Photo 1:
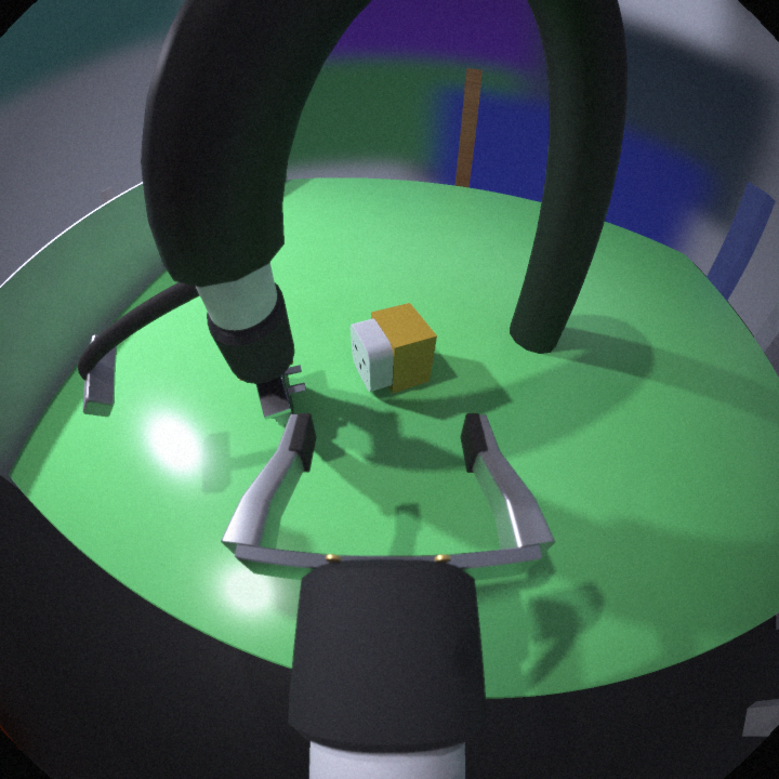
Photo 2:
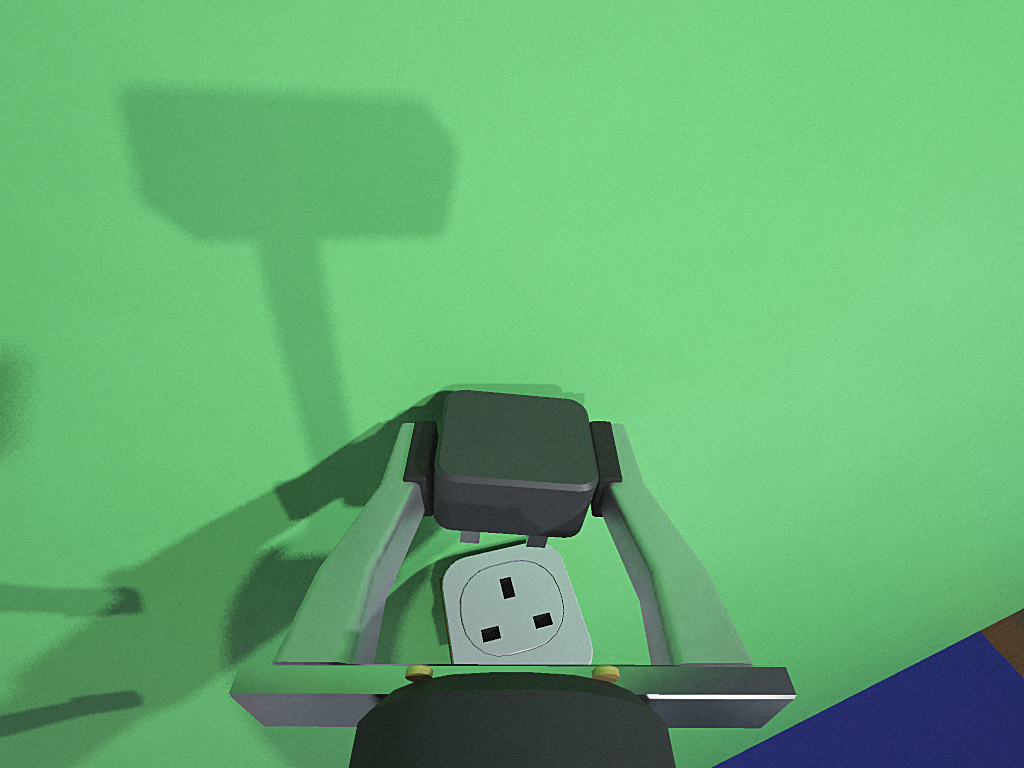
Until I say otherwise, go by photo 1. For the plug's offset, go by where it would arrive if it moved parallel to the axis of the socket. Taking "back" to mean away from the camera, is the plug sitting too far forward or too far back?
too far back
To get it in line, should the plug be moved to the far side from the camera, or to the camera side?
To the camera side, 1.6 mm.
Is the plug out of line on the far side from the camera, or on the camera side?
On the far side from the camera, 1.6 mm.
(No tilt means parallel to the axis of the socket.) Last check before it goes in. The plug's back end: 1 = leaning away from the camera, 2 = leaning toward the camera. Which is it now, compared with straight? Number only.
1
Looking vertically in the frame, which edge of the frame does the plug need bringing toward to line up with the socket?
The top edge
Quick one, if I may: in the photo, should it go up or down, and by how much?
Up, 4.2 mm
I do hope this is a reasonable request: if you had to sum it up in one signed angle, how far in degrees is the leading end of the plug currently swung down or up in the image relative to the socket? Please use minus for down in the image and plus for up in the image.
-5°
